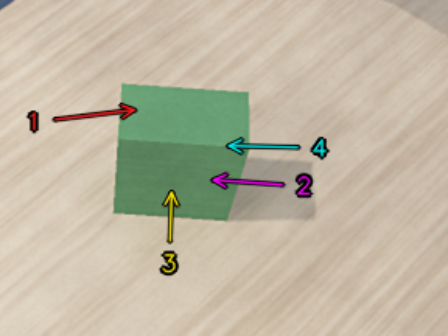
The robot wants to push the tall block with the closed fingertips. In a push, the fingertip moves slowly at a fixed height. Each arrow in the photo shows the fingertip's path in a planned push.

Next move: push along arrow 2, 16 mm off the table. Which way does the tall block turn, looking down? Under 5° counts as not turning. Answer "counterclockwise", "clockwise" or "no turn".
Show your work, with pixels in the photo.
The push goes from [282, 184] to [213, 179].
In the photo, it goes mostly left.
The center of mass is at [177, 156]. Projected to the push's height, it's at [173, 177].
The push's line passes through the center of mass.
Pushing left, through the center of mass, slides it with almost no turn.
Answer: no turn
